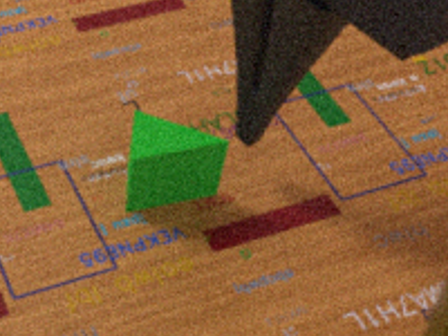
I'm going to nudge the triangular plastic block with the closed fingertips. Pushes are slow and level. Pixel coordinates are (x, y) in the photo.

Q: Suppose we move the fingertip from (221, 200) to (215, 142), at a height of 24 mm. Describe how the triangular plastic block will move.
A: It slides, and turns counterclockwise by about 35° (seen from above).
